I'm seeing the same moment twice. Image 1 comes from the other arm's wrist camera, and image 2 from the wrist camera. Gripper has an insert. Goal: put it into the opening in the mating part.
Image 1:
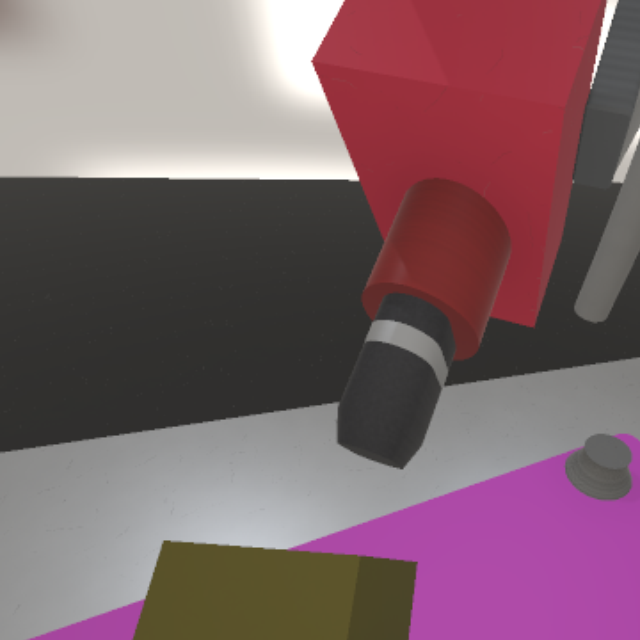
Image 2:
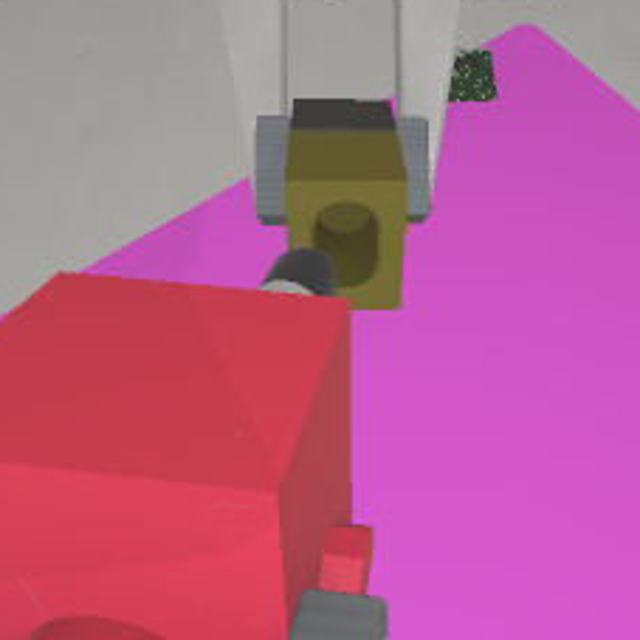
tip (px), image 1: (372, 456)
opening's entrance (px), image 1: (318, 553)
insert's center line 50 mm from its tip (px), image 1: (460, 224)
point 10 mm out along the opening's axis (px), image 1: (330, 494)
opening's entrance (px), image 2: (346, 249)
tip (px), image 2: (311, 283)
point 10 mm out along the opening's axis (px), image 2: (347, 275)
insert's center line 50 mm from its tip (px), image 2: (216, 476)
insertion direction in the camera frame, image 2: [-0.14, -0.50, 0.85]
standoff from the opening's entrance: 1.67 cm
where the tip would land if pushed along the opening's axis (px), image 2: (313, 239)
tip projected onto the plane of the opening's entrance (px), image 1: (355, 556)

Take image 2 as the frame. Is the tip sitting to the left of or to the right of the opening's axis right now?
left

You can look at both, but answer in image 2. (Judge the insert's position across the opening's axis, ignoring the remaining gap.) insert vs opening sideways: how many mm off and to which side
7.5 mm, left

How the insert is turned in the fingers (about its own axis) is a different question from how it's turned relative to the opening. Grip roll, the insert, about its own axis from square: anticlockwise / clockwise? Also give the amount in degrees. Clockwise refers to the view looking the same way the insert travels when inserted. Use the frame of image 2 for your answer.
0°

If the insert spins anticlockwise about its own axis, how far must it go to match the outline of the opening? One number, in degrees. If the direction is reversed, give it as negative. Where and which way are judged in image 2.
-1

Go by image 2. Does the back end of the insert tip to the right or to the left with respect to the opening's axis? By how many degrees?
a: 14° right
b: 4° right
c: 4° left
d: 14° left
d

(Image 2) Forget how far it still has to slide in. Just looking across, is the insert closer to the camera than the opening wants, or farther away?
closer

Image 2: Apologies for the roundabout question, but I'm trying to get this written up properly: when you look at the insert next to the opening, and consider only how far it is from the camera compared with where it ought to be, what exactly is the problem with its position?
It's too close to the camera

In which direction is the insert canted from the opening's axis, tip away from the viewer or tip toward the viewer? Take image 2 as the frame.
away

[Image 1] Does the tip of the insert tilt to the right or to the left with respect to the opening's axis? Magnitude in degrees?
left, 11°
